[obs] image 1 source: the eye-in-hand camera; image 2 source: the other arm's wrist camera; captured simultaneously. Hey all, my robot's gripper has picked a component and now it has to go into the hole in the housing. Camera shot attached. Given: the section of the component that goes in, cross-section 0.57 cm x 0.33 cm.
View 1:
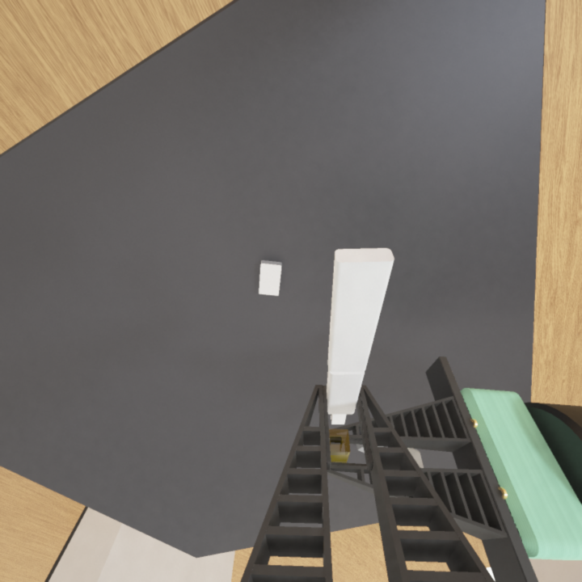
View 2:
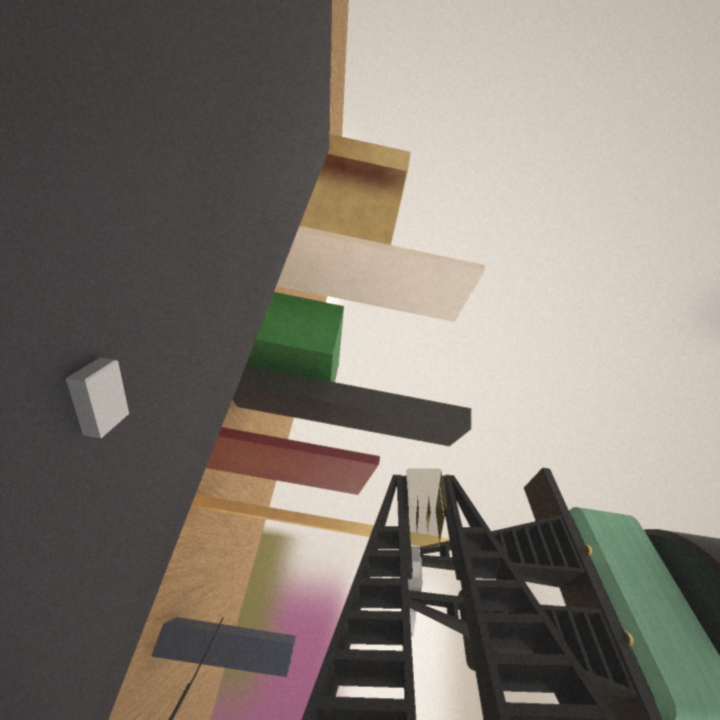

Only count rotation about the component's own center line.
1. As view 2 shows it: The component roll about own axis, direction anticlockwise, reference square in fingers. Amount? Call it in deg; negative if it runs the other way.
-1
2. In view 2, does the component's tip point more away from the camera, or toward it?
toward
